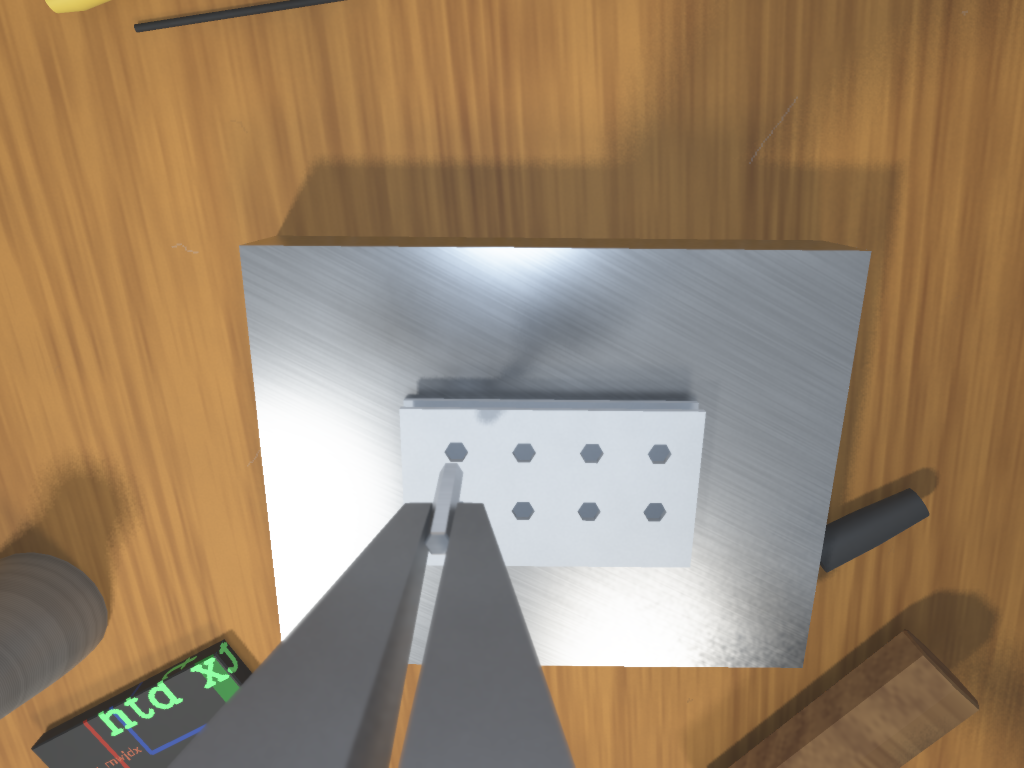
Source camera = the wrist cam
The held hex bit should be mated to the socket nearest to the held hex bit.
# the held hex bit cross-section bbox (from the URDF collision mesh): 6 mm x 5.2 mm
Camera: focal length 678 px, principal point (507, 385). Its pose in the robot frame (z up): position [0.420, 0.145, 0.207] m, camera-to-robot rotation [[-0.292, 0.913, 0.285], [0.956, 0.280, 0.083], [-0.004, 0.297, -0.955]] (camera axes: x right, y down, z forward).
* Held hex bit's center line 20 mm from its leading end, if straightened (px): (444, 509)

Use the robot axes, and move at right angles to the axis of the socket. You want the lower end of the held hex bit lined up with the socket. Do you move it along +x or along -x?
+x
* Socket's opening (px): (456, 452)
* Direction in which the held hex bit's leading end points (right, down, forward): [0.00, -0.30, 0.95]
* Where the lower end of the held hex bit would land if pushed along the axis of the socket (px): (456, 449)

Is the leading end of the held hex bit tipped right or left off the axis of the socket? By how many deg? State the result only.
0 degrees

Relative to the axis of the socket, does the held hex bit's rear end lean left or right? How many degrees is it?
0 degrees

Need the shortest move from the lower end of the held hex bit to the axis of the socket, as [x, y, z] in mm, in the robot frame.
[0.9, 0.3, 0.0]
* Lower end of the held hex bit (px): (451, 472)

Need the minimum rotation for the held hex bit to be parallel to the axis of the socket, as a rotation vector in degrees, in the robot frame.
[0, 0, 0]
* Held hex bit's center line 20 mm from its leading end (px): (444, 509)

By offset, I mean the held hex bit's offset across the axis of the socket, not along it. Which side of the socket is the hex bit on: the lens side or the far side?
the lens side

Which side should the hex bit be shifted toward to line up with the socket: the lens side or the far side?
the far side
